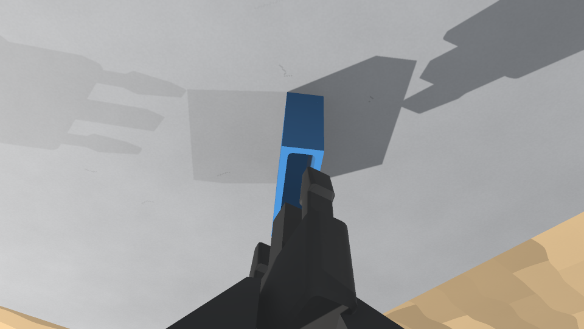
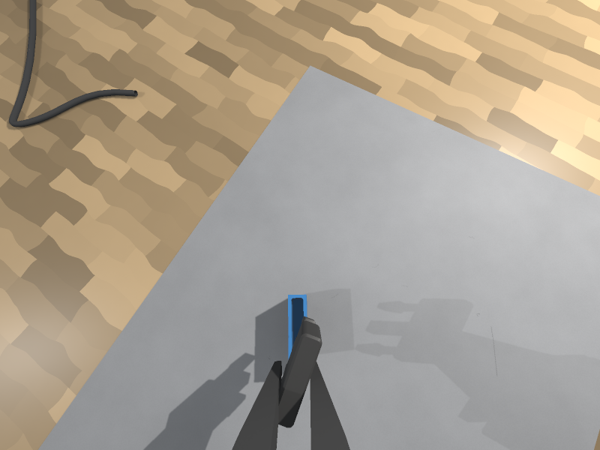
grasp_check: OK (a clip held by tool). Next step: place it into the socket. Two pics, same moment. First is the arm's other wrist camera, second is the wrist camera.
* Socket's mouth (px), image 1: [295, 198]
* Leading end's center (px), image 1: [290, 215]
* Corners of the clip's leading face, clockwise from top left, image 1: [308, 165], [331, 176], [274, 258], [254, 249]
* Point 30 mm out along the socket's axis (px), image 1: [290, 282]
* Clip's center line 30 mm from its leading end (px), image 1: [285, 300]
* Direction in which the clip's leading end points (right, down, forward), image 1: [0.03, -0.50, 0.87]
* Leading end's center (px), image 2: [299, 344]
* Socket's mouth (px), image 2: [297, 327]
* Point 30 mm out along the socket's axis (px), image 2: [295, 331]
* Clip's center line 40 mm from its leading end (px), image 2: [297, 375]
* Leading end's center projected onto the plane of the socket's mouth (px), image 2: [300, 341]
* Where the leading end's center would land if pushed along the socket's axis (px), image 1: [292, 179]

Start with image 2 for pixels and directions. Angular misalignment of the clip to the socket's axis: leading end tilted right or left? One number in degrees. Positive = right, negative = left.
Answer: -1

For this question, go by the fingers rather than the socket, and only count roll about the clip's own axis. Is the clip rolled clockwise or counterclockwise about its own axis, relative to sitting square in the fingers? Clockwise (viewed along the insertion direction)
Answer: Clockwise

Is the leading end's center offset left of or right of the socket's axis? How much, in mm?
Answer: Right, 1.7 mm

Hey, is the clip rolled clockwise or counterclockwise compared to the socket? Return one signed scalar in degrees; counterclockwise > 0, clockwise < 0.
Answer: -22

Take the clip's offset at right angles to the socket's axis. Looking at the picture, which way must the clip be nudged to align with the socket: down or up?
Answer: Up

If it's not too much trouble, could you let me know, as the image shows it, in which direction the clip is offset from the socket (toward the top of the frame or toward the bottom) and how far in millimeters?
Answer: Toward the bottom of the frame, 8.2 mm

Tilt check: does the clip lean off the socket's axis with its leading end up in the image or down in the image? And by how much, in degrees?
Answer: Up, 12°

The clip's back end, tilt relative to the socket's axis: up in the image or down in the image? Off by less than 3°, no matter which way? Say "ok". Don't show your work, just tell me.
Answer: Down
